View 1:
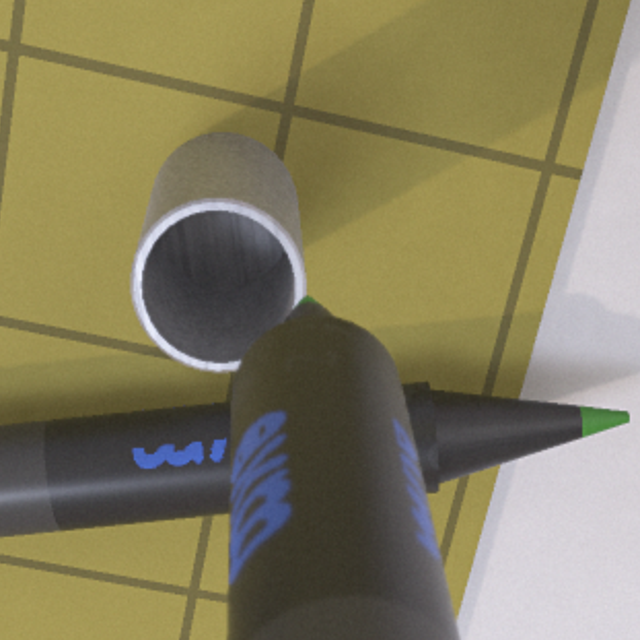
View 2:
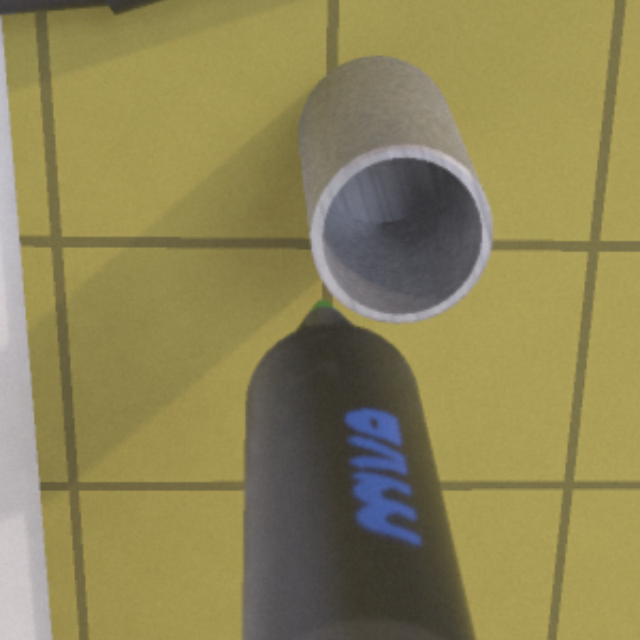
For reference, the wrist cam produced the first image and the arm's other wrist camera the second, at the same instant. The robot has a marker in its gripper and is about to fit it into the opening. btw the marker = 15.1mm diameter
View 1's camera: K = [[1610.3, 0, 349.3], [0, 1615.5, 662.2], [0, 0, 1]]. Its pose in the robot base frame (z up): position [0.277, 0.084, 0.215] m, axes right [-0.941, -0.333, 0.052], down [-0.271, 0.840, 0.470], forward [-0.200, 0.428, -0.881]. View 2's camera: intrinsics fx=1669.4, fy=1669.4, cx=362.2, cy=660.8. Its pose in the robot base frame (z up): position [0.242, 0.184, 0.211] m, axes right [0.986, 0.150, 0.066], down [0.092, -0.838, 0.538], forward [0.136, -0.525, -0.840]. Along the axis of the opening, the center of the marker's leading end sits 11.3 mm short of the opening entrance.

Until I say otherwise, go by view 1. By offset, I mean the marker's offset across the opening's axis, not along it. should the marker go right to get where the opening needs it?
no
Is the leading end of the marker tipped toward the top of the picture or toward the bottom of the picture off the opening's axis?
Up
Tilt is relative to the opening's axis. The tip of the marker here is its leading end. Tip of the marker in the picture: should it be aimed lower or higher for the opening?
lower
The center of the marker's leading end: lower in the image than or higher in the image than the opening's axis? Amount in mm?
Higher, 1.4 mm
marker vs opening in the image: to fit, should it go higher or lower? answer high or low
low
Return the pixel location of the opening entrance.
[218, 288]
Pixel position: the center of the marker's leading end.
[307, 302]
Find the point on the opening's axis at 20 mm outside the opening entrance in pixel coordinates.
[214, 342]
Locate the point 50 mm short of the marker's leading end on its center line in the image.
[328, 507]
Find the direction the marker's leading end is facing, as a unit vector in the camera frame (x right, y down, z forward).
[-0.06, -0.50, 0.86]
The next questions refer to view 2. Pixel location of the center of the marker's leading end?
[322, 306]
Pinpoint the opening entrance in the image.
[402, 237]
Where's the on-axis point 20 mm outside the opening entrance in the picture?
[420, 306]
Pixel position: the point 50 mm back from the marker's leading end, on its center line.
[345, 522]
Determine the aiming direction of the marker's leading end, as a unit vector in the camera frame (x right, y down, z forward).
[-0.06, -0.50, 0.86]
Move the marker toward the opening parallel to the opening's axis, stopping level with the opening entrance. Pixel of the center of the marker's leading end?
[317, 268]
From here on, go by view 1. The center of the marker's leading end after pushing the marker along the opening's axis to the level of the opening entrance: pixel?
[304, 274]
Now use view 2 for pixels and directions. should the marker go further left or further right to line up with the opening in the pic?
further right
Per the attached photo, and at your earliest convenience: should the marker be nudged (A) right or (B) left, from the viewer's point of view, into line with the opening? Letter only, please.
A
